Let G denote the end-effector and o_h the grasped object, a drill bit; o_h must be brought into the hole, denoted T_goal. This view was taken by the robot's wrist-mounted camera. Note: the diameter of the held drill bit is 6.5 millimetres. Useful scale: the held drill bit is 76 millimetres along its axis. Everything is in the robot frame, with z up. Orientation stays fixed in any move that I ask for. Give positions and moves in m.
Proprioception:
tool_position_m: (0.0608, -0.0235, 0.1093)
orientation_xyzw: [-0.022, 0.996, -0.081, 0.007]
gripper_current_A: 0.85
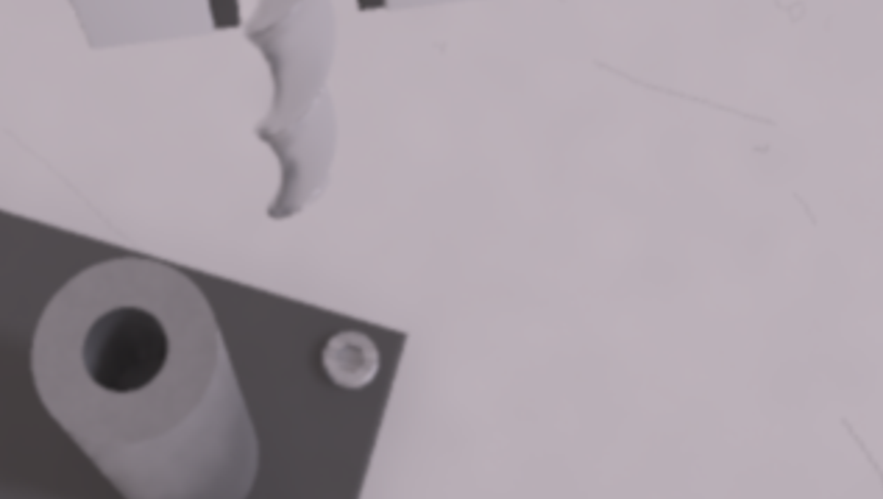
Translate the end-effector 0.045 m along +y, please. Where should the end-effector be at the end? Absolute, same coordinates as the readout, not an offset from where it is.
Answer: (0.0608, 0.0215, 0.1093)
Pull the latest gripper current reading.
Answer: 0.85 A
